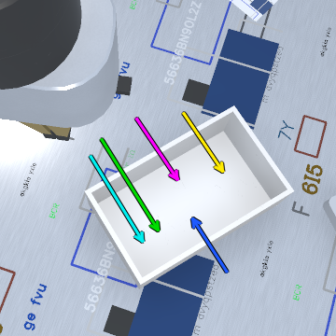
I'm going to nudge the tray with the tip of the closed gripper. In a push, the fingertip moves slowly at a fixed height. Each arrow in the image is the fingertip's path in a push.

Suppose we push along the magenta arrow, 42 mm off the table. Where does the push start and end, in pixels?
From (136, 118) to (177, 179)

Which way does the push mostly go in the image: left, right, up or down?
down

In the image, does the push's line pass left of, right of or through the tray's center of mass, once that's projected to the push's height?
Through it

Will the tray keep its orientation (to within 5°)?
Yes
